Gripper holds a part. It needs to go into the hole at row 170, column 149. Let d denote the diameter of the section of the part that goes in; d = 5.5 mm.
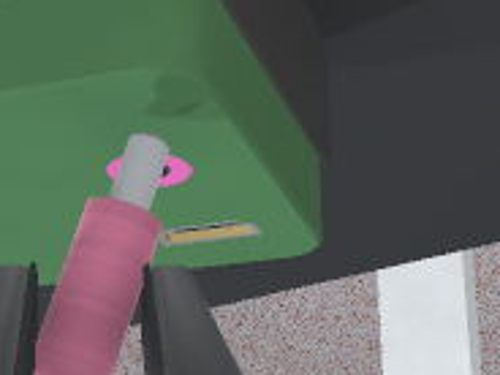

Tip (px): (151, 138)
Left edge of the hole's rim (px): (128, 170)
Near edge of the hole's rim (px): (149, 161)
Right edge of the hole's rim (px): (170, 170)
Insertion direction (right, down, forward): [0.01, -0.93, 0.36]
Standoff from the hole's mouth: 3 mm
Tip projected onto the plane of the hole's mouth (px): (151, 118)
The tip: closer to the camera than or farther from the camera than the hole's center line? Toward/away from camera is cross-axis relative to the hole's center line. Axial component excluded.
Closer
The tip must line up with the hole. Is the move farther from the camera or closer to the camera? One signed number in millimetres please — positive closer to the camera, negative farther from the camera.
-17
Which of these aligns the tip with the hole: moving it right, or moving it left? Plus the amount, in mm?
0 mm
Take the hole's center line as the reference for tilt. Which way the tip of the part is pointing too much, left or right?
It points too much to the right.
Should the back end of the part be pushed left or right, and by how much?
Right, 17.3°
